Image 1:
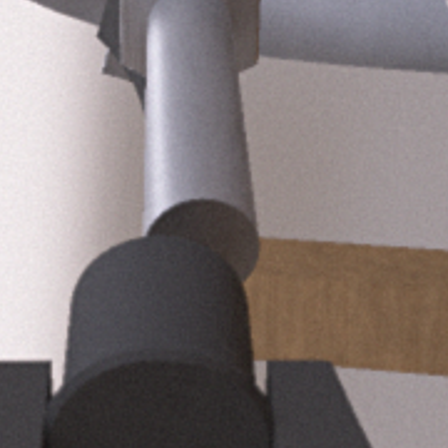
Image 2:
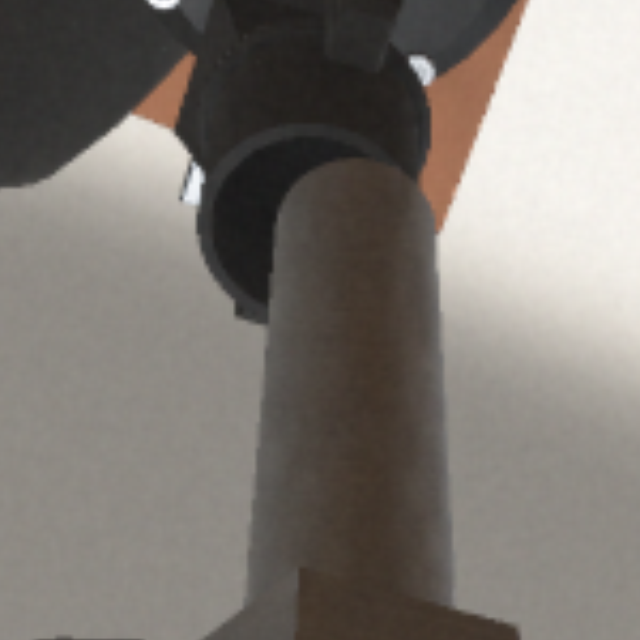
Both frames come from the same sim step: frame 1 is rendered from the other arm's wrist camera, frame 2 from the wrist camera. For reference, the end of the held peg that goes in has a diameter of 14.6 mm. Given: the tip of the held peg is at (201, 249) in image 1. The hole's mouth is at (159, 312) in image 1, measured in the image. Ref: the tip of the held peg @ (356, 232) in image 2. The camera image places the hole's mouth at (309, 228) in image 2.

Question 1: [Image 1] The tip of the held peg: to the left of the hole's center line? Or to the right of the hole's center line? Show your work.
Tip at (201, 249), hole at (159, 312)
Gap along the axis ≈ 9.5 mm
Pushed straight in, it lands at (203, 290)
Its miss has a component of 44.9 px to the right
Scale that way ≈ 8.39 px/mm
Offset = 44.9 / 8.39 = 5.4 mm
So: Right
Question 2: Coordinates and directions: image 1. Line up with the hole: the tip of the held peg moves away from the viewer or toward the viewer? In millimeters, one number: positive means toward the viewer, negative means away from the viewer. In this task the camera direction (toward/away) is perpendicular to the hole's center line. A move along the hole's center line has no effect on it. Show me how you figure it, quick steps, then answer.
Image 1: tip at (201, 249), hole at (159, 312)
Image 2: tip at (356, 232), hole at (309, 228)
Let g be the gap along the axis, d the offset away from image 1's camera, and s the offset to the right in image 1
s ≈ 5.3 mm
In image 1 it looks 7.8 mm out along the axis: 0.55 g - 0.83 d + 0.03 s = 7.8
In image 2 it looks 4.3 mm across the axis (right is positive): -0.96 d + 0.28 s = 4.3
Solving: g = 9.5 mm, d = -2.9 mm
So: -2.9
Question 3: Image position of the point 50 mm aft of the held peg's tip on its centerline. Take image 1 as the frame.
(192, 85)
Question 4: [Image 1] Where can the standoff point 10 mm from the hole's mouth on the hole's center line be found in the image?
(159, 268)
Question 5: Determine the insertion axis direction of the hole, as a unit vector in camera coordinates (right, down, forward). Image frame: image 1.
[0.00, 0.53, -0.85]
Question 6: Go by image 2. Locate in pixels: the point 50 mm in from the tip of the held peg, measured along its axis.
(351, 530)
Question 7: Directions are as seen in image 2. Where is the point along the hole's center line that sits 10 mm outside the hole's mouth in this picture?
(306, 275)
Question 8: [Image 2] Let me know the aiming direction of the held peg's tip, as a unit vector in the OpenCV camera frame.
[-0.01, -0.53, 0.85]
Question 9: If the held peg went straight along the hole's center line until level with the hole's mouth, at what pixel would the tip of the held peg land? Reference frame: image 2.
(356, 189)
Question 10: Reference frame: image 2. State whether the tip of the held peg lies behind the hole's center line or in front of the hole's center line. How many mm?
In front, 4.2 mm
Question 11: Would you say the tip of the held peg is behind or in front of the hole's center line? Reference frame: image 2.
In front
